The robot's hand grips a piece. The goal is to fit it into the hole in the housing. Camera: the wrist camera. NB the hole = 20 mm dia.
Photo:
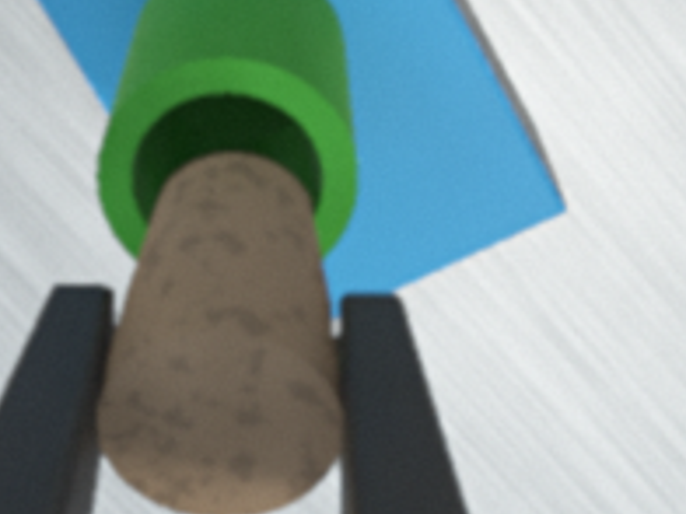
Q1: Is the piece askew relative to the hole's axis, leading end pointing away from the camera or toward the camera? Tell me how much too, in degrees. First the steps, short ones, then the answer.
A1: If it were straight, the piece would be seen about 33° from end-on
It's seen about 40° from end-on
Its tail end leans 40 - 33 = 7° away from the camera, so its leading end points toward the camera
Final answer: toward, 7°

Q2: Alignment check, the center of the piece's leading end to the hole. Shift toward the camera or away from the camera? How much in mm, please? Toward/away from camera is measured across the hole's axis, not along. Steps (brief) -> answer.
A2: Leading end at (234, 219), hole at (227, 180)
Gap along the axis ≈ 1.2 mm
Pushed straight in, it lands at (235, 212)
Its miss has a component of 31.3 px away from the camera
Scale that way ≈ 8.7 px/mm
Offset = 31.3 / 8.7 = 3.6 mm
Final answer: toward, 3.6 mm

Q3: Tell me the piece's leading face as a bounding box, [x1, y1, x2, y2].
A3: [157, 154, 312, 280]

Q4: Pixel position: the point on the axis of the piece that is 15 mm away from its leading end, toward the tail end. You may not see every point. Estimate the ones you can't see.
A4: (226, 331)

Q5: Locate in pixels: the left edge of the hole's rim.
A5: (130, 172)

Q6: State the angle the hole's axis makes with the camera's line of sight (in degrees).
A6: 31°

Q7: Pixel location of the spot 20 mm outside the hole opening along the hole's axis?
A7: (215, 304)

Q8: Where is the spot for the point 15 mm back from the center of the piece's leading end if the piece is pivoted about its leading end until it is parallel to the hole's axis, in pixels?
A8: (227, 313)

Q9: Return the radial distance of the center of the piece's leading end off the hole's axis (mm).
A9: 3.8 mm
